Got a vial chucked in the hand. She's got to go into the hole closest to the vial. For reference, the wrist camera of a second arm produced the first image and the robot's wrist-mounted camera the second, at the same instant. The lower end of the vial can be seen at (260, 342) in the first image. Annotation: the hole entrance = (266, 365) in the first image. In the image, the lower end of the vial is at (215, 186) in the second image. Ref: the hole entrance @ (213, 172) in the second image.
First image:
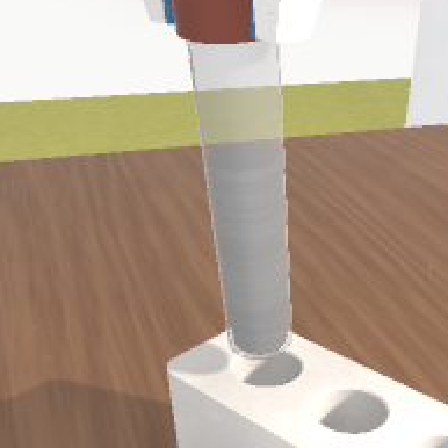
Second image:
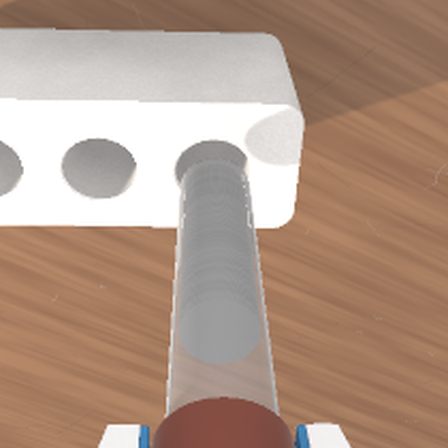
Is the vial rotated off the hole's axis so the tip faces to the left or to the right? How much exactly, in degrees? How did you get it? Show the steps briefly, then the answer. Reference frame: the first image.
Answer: Tip at (260, 342)
50 mm back along its center line: (240, 121)
If it were straight, that would be at (256, 112)
The difference has a component of 15.5 px to the left
At about 5.29 px/mm, that's 15.5 / 5.29 = 2.9 mm
Its tail end leans asin(2.9 / 50) = 3° that way, so its tip points to the right
Final answer: 3° right

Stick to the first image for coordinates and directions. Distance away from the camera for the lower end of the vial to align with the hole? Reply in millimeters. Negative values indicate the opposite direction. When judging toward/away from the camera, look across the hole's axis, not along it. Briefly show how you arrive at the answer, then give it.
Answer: The first image: tip at (260, 342), hole at (266, 365)
The second image: tip at (215, 186), hole at (213, 172)
Let g be the gap along the axis, d the offset away from the first image's camera, and s the offset to the right in the first image
s ≈ -1.4 mm
In the first image it looks 5.8 mm out along the axis: 0.84 g + 0.54 d = 5.8
In the second image it looks 0.2 mm across the axis (right is positive): 0.63 d - 0.78 s = 0.2
Solving: g = 7.8 mm, d = -1.4 mm
Final answer: 1.4

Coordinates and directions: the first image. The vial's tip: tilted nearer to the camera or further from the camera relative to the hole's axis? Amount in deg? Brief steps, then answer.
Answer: If it were straight, the vial would be seen about 59° from end-on
It's seen about 54° from end-on
Its tail end leans 59 - 54 = 5° nearer to the camera, so its tip points further from the camera
Final answer: 5° further

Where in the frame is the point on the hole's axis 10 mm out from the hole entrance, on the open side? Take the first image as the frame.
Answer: (266, 331)

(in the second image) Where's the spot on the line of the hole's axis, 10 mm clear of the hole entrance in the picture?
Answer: (215, 199)

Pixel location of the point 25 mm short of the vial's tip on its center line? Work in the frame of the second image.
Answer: (217, 257)

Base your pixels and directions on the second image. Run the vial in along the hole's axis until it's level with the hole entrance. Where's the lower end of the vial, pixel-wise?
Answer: (213, 165)

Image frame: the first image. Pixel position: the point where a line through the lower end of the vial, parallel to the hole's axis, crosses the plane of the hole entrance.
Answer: (261, 369)
